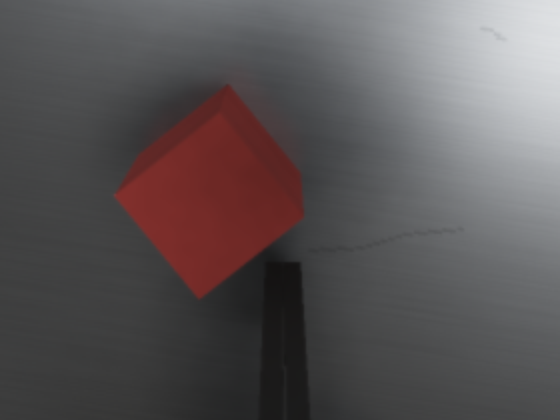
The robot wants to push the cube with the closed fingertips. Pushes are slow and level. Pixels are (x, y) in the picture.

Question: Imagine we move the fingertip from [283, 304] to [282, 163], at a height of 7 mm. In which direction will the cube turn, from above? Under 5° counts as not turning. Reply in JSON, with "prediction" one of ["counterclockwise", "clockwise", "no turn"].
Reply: {"prediction": "counterclockwise"}
